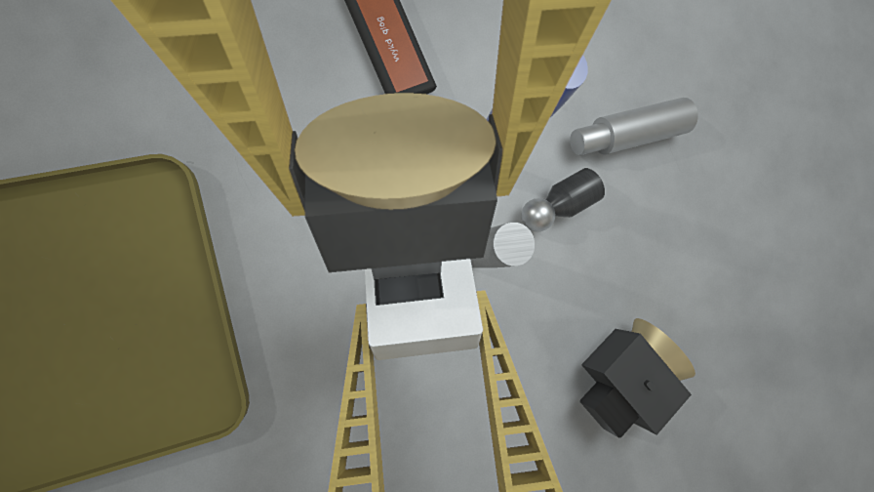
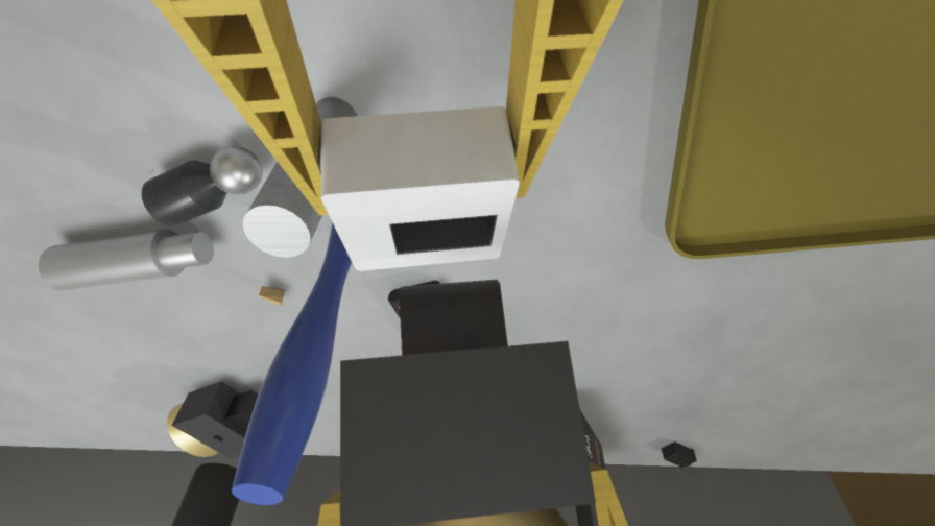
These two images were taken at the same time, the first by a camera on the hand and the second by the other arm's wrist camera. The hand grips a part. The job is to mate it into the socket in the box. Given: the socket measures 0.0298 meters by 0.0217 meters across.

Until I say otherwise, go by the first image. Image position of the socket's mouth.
(407, 278)
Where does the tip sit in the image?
(405, 256)
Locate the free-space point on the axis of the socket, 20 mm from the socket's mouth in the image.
(405, 258)
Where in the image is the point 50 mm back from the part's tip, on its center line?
(400, 185)
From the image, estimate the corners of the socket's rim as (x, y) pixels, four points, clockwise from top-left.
(373, 261), (437, 254), (442, 297), (376, 304)
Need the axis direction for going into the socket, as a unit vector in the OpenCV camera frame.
[0.00, 0.48, 0.88]
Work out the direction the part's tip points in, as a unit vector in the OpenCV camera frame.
[-0.02, 0.48, 0.88]
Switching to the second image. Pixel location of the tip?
(449, 293)
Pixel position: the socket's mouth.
(444, 236)
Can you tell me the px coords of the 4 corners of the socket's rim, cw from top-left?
(390, 224), (495, 215), (489, 245), (398, 254)
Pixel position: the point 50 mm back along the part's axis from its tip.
(465, 476)
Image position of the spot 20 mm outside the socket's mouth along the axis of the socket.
(450, 298)
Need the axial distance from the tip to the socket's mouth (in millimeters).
18 mm
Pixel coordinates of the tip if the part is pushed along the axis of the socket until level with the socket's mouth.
(443, 239)
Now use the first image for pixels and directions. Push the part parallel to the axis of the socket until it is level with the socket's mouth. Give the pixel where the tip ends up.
(407, 273)
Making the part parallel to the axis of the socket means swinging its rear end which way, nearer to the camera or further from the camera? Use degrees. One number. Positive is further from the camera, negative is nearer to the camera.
0
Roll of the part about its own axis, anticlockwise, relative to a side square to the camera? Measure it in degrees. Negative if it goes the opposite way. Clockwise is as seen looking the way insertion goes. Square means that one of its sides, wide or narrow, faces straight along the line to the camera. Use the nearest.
1
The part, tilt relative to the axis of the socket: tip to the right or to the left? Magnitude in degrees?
Left, 1°
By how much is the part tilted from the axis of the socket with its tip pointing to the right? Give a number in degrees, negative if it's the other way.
-1
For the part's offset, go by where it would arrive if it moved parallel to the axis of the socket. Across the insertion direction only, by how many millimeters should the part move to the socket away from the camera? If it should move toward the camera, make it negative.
-3 mm
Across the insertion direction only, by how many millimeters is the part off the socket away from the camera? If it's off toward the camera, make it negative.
+3 mm
